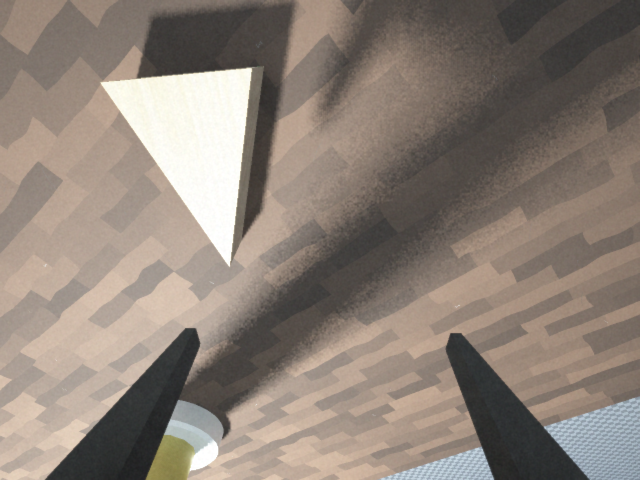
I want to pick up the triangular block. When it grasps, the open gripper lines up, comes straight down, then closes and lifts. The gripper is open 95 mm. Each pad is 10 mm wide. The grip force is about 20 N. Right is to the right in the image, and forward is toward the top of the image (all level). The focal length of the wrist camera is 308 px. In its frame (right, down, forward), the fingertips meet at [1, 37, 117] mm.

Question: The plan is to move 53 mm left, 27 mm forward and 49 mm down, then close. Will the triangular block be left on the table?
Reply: Yes

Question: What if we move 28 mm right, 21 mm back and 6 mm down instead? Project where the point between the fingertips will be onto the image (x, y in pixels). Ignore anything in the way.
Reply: [388, 360]

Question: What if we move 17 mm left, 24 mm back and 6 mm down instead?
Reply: [283, 365]

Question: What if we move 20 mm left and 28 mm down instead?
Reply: [280, 289]

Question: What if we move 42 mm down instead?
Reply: [323, 271]

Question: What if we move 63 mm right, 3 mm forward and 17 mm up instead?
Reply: [514, 374]

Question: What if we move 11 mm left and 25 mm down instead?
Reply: [298, 294]

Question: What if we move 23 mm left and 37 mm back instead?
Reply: [270, 395]

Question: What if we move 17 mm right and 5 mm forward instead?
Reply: [367, 330]
